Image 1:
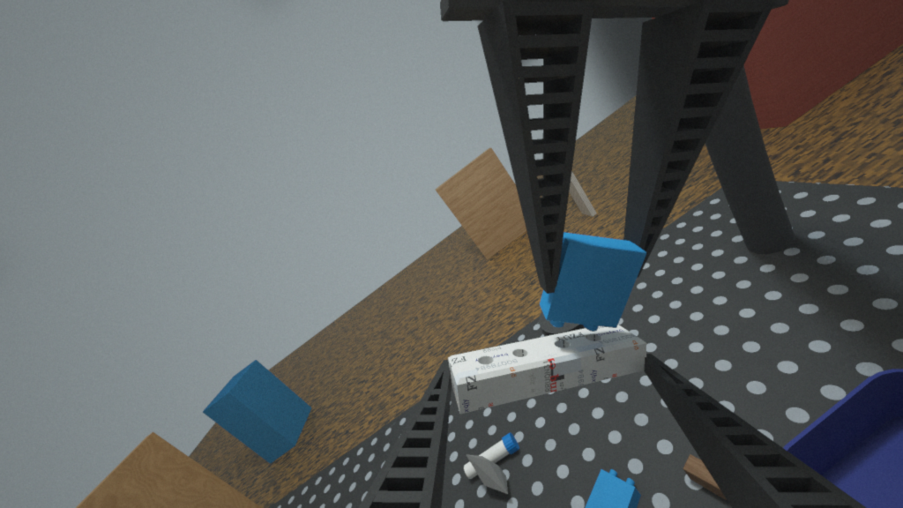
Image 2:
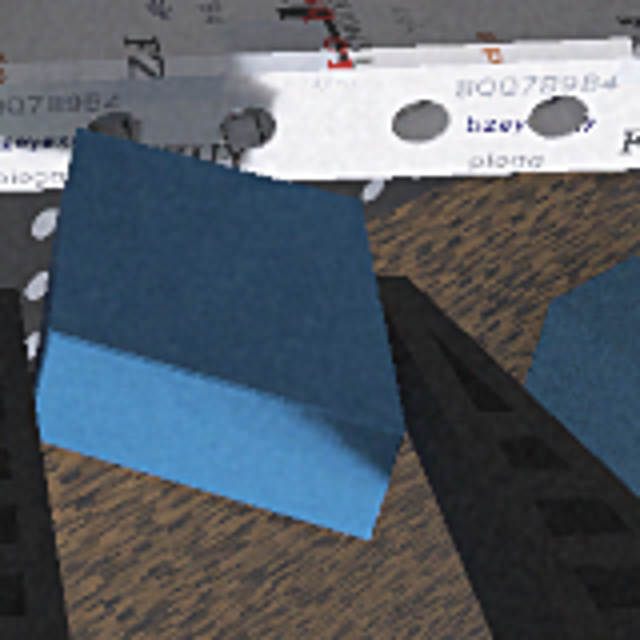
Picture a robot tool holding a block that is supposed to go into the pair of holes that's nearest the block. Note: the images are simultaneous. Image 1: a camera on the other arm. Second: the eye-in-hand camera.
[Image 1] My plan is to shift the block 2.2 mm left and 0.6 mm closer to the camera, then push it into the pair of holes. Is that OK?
Not yet. That move goes the wrong way. Swing the block's back end 16.0° left and 4.8° farther from the camera, pivoting on its leading end. Twist it 11.3° counterclockwise, as seen from its back end. Shift the block 2.2 mm right and 0.6 mm closer to the camera. Then guide it straight in.

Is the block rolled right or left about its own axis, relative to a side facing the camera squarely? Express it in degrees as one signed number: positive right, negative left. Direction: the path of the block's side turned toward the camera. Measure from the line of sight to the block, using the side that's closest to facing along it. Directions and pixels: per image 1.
28.2

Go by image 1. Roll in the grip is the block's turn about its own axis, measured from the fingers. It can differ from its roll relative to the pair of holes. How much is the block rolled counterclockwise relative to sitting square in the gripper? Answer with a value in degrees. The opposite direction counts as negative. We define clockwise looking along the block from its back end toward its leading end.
-12.5
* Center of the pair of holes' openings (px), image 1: (577, 340)
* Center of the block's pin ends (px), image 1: (573, 326)
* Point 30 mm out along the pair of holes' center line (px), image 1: (576, 287)
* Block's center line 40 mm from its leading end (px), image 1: (595, 258)
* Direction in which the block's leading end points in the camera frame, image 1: [-0.13, 0.91, 0.38]
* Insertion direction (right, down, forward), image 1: [0.10, 0.97, 0.22]
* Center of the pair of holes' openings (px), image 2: (181, 131)
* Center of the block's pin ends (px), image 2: (203, 181)
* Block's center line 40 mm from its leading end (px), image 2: (206, 379)
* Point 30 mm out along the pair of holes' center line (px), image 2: (227, 302)
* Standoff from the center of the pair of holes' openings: 8.0 mm
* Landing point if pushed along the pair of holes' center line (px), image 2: (191, 140)
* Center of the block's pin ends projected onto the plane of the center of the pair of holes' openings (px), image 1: (573, 339)

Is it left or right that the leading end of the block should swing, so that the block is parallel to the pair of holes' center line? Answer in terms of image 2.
Left

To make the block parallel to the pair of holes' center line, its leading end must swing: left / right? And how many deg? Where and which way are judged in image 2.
Left, 8.1°
